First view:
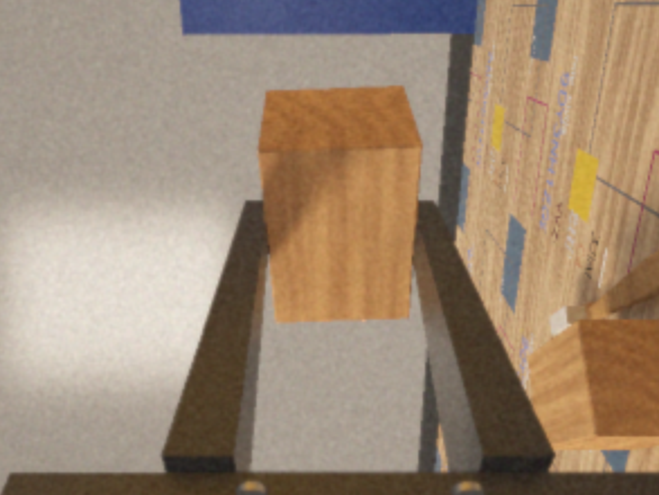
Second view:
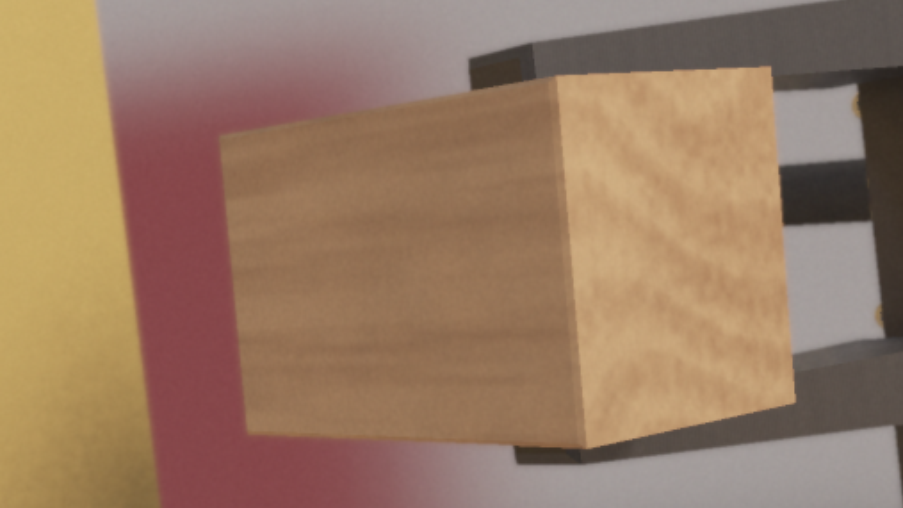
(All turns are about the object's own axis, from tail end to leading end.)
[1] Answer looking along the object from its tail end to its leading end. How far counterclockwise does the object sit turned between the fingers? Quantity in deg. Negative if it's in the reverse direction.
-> 2.2
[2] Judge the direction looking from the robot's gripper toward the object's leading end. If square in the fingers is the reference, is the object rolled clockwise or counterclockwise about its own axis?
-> counterclockwise
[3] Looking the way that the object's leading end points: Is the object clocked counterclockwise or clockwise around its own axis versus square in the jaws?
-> counterclockwise
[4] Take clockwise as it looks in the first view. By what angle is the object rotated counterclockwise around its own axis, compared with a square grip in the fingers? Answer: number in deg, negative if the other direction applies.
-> 2.2
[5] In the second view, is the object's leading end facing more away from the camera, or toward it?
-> toward
